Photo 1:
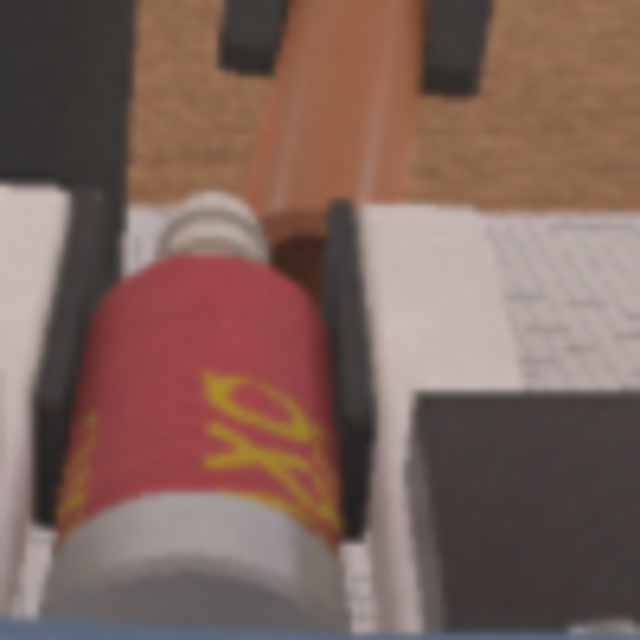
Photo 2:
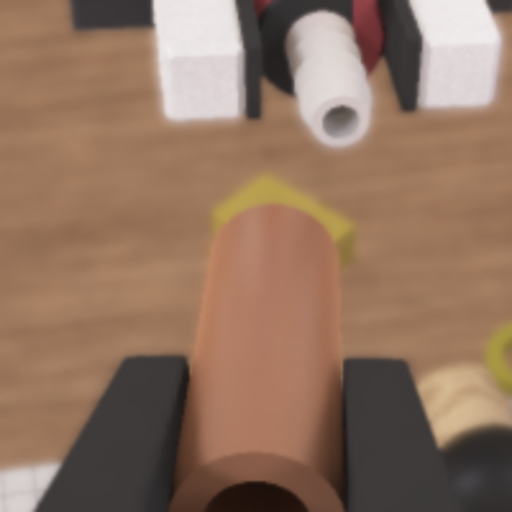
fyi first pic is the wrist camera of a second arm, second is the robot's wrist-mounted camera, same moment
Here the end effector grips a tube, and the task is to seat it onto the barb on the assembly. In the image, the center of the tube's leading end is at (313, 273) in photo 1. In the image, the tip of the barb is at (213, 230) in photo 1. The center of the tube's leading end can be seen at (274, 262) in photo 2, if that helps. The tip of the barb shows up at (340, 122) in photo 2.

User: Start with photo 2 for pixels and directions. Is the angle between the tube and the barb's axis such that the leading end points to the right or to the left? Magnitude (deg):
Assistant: 5° right

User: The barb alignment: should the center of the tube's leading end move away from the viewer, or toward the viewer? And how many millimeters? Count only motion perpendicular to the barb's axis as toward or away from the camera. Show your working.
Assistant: Photo 2: leading end at (274, 262), barb at (340, 122)
Photo 1: leading end at (313, 273), barb at (213, 230)
Let g be the gap along the axis, d the offset away from photo 2's camera, and s the offset to the right in photo 2
s ≈ -10.7 mm
In photo 2 it looks 12.9 mm out along the axis: 0.55 g + 0.83 d + 0.05 s = 12.9
In photo 1 it looks -3.3 mm out along the axis: 0.48 g - 0.86 d + 0.17 s = -3.3
Solving: g = 11.8 mm, d = 8.3 mm
So: 8.3 mm toward

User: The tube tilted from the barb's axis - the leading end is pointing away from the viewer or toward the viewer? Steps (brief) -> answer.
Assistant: Leading end at (274, 262)
30 mm back along its center line: (265, 398)
If it were straight, that would be at (308, 454)
The difference has a component of 55.6 px toward the viewer
At about 7.51 px/mm, that's 55.6 / 7.51 = 7.4 mm
Its tail end leans asin(7.4 / 30) = 14° that way, so its leading end points away from the viewer
So: Away
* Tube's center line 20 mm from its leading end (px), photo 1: (338, 132)
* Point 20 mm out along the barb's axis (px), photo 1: (218, 122)
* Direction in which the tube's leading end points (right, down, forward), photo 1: [-0.16, 0.49, -0.85]
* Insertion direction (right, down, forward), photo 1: [-0.02, 0.30, -0.95]
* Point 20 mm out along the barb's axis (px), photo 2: (368, 227)
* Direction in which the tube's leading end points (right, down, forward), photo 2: [0.01, -0.51, 0.86]
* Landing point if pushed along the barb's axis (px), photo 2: (263, 200)
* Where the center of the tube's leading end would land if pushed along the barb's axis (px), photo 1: (317, 346)
